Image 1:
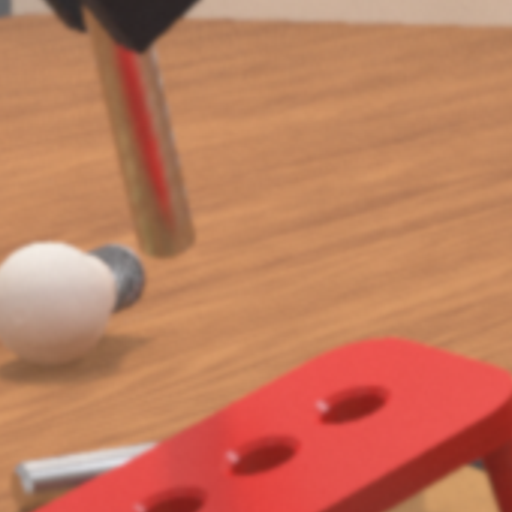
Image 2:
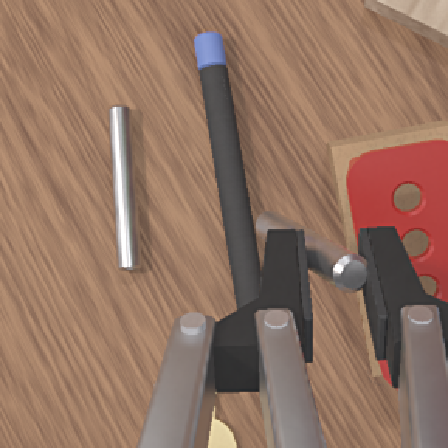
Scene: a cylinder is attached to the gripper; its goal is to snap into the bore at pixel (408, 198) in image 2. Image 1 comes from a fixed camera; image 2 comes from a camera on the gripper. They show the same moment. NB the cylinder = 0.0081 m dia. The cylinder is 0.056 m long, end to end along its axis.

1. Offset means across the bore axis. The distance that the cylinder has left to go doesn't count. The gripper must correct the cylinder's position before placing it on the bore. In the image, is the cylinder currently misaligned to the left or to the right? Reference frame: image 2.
To the left

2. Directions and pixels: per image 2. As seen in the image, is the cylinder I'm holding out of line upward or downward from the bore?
downward

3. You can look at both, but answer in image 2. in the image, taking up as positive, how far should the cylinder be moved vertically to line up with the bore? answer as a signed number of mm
+4.6 mm

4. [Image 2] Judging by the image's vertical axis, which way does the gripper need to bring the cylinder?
Up

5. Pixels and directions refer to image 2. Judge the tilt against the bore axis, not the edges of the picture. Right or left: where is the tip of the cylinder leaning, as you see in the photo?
left

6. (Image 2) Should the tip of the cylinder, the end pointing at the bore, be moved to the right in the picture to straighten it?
Yes
